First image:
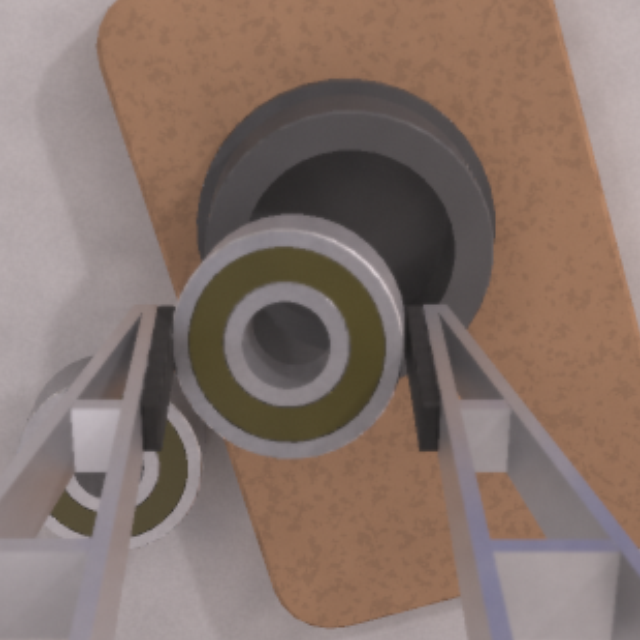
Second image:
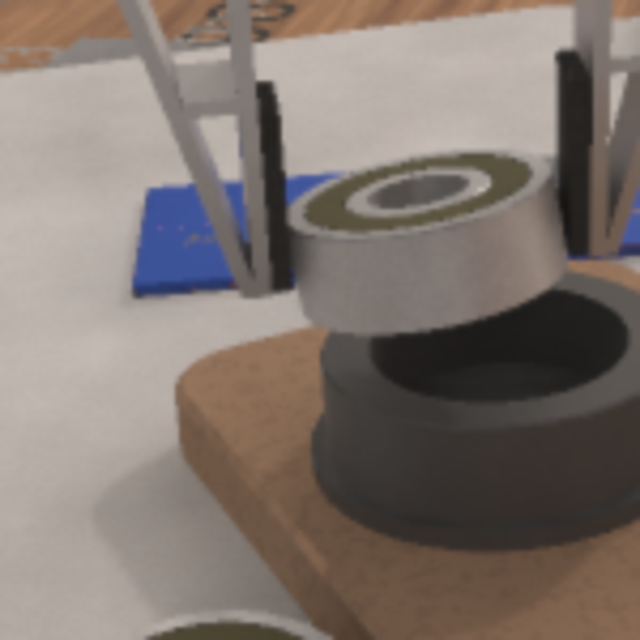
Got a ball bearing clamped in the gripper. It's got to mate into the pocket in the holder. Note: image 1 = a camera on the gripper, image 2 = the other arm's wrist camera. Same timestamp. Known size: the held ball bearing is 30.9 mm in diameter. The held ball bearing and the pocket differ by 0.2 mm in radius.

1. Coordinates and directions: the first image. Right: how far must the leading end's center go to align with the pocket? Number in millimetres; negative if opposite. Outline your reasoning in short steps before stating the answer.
Leading end at [294, 323], pocket at [349, 252]
Gap along the axis ≈ 11.7 mm
Pushed straight in, it lands at [294, 294]
Its miss has a component of 58.0 px left
Scale that way ≈ 6.75 px/mm
Offset = 58.0 / 6.75 = 8.6 mm
Final answer: +8.6
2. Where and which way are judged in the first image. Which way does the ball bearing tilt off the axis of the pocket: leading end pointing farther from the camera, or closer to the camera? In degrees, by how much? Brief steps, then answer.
Leading end at [294, 323]
10 mm back along its center line: [286, 343]
If it were straight, that would be at [294, 351]
The difference has a component of 8.7 px closer to the camera
At about 7.14 px/mm, that's 8.7 / 7.14 = 1.2 mm
Its back end leans asin(1.2 / 10) = 7° that way, so its leading end points farther from the camera
Final answer: Farther, 7 degrees
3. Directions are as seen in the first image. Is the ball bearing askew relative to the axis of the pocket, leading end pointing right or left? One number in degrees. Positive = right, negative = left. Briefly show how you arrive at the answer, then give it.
Leading end at [294, 323]
10 mm back along its center line: [286, 343]
If it were straight, that would be at [294, 351]
The difference has a component of 7.1 px left
At about 7.56 px/mm, that's 7.1 / 7.56 = 0.9 mm
Its back end leans asin(0.9 / 10) = 5° that way, so its leading end points right
Final answer: +5
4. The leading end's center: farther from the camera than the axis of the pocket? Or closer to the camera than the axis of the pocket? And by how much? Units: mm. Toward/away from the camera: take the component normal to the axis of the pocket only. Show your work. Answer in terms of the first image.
The first image: leading end at [294, 323], pocket at [349, 252]
The second image: leading end at [434, 281], pocket at [499, 340]
Let g be the gap along the axis, d the offset away from the first image's camera, and s the offset to the right in the first image
s ≈ -8.6 mm
In the first image it looks 8.7 mm out along the axis: 0.32 g + 0.95 d + 0.07 s = 8.7
In the second image it looks 7.0 mm out along the axis: 0.9 g - 0.43 d + 0.1 s = 7.0
Solving: g = 11.6 mm, d = 5.9 mm
Final answer: Farther, 5.9 mm
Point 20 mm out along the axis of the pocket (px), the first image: [356, 301]
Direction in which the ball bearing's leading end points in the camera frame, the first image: [0.11, -0.08, 0.99]
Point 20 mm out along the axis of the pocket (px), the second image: [491, 185]
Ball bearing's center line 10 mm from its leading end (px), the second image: [419, 199]
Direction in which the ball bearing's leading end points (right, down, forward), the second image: [0.17, 0.96, 0.24]
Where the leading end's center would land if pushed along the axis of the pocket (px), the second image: [440, 373]
